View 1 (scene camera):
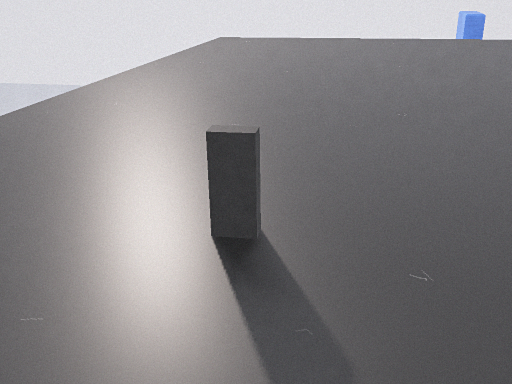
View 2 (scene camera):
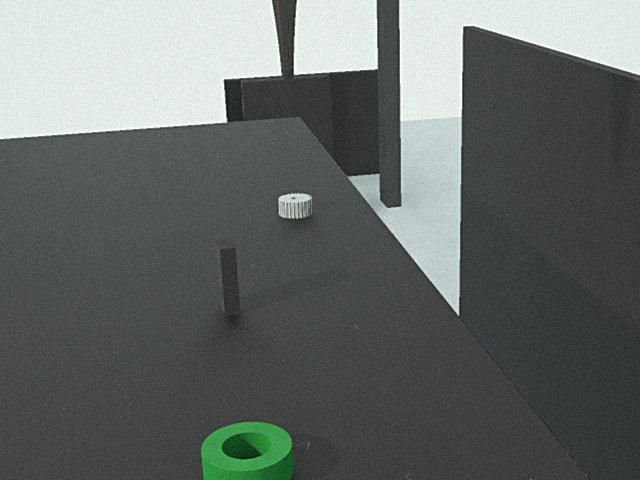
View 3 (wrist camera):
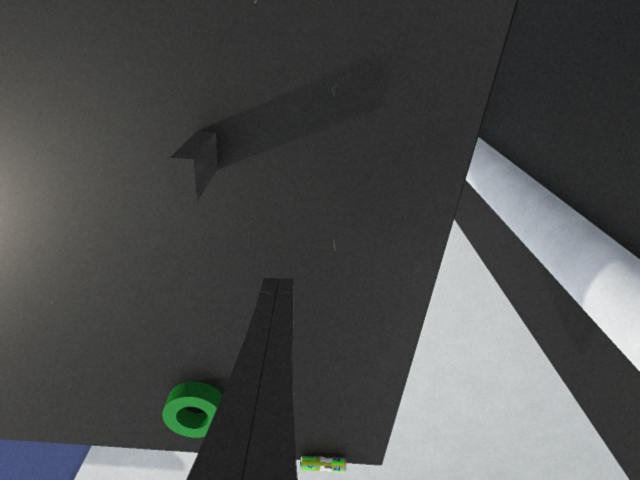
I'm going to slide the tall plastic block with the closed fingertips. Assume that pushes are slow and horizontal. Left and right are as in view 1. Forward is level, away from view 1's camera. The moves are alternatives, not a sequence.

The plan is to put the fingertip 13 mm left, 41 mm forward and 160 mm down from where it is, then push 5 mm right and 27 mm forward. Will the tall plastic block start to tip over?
Yes.

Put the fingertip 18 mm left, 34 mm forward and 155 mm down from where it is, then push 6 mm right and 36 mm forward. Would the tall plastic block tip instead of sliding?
Yes.
